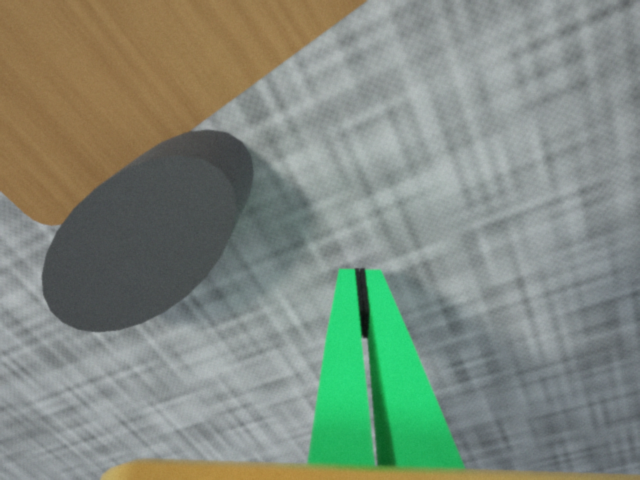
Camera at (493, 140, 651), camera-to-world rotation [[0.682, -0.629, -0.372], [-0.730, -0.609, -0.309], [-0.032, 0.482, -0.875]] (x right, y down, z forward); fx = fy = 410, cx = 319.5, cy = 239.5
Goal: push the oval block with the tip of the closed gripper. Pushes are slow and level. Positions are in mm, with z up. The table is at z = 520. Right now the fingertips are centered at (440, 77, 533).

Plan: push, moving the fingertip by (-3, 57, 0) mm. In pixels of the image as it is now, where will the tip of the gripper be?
(222, 180)

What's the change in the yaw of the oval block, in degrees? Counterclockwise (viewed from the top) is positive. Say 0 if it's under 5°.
21

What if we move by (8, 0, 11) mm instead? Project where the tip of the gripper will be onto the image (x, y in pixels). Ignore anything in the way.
(379, 285)

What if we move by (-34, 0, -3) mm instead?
(294, 329)

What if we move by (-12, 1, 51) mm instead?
(330, 424)

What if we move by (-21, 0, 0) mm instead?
(317, 314)
